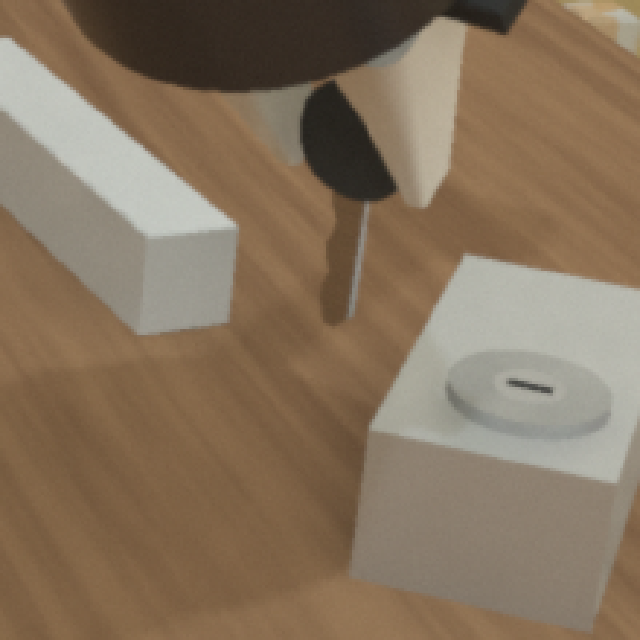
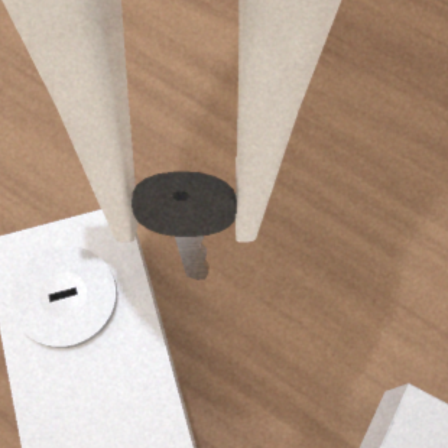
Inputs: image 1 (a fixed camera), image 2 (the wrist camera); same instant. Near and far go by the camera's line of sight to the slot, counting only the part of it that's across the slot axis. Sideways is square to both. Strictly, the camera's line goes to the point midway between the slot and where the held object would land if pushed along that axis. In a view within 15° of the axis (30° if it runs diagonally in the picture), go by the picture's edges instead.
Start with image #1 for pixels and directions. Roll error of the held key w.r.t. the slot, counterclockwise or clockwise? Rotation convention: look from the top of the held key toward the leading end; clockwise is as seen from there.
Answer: clockwise

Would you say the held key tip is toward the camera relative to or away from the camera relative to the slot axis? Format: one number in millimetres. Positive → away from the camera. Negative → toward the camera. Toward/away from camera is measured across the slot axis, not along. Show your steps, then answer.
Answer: Image #1: leading end at [331, 323], slot at [530, 386]
Image #2: leading end at [200, 276], slot at [63, 294]
Let g be the gap along the axis, d the offset away from image #1's camera, and s the offset to the right in image #1
s ≈ -39.2 mm
In image #1 it looks 5.8 mm out along the axis: 0.9 g + 0.43 d + 0.02 s = 5.8
In image #2 it looks -23.1 mm out along the axis: 0.38 g - 0.87 d + 0.32 s = -23.1
Solving: g = 1.3 mm, d = 12.7 mm
Final answer: 12.7

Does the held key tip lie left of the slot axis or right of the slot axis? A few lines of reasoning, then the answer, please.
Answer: Leading end at [331, 323], slot at [530, 386]
Gap along the axis ≈ 1.2 mm
Pushed straight in, it lands at [330, 328]
Its miss has a component of 206.0 px left
Scale that way ≈ 5.26 px/mm
Offset = 206.0 / 5.26 = 39.2 mm
Final answer: left

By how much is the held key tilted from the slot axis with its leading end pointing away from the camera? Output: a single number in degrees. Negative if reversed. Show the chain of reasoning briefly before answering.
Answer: If it were straight, the held key would be seen about 65° from end-on
It's seen about 59° from end-on
Its top leans 65 - 59 = 6° toward the camera, so its leading end points away from the camera
Final answer: 6

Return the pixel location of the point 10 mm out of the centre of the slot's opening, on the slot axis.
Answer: [537, 338]

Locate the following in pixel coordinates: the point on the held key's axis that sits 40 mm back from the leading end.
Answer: [357, 140]

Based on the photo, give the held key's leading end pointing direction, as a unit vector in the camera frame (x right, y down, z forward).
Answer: [-0.11, 0.88, 0.46]

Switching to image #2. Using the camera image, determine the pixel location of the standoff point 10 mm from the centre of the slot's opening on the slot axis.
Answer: [53, 284]

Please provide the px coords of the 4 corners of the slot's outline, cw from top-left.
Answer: [47, 294], [76, 286], [78, 295], [49, 303]

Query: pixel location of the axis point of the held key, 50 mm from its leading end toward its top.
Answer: [179, 183]

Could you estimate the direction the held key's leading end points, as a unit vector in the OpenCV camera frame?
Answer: [0.06, 0.37, 0.93]

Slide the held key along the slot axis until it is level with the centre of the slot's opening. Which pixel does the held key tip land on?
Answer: [201, 278]
